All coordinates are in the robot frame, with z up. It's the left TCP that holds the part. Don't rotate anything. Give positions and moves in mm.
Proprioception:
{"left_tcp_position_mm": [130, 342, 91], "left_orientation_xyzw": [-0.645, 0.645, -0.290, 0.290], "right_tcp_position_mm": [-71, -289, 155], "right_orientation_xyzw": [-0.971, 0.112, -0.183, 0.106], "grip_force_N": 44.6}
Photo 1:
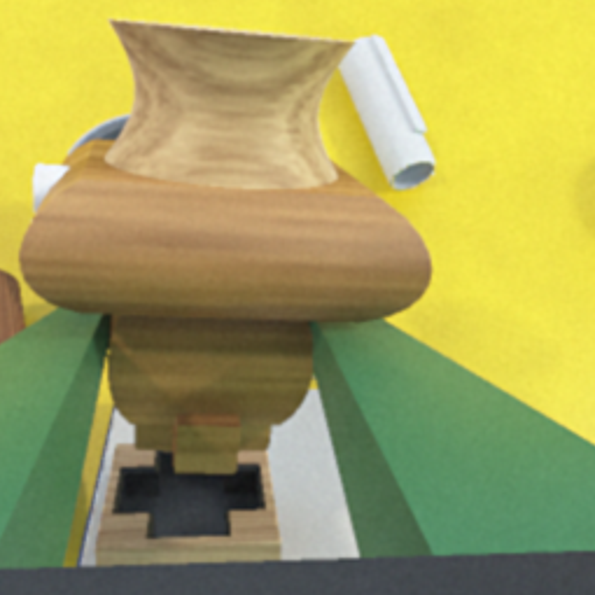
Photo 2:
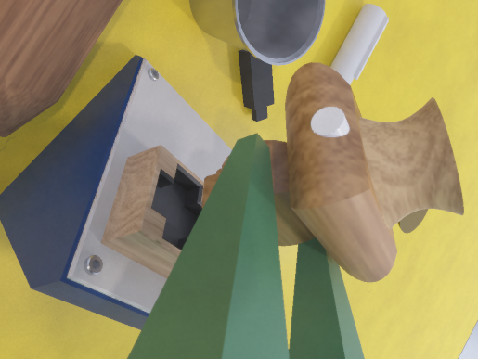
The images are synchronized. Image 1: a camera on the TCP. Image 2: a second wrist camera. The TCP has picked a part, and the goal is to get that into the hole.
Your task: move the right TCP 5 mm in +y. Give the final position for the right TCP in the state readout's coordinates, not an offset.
[-71, -284, 155]

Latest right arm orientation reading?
[-0.971, 0.112, -0.183, 0.106]
